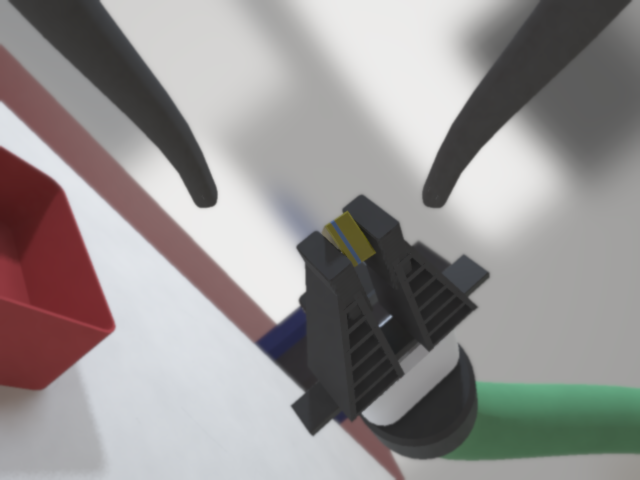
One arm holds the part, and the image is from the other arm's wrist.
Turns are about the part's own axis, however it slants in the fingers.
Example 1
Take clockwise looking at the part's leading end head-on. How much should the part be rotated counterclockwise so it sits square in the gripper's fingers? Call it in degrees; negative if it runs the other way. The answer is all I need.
6

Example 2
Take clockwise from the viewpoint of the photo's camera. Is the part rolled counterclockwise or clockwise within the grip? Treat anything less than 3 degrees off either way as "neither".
clockwise

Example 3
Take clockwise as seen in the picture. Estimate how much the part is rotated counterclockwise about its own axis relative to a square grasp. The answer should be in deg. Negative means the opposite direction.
-6

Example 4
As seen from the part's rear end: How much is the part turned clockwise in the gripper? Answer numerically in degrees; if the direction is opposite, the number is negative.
-6
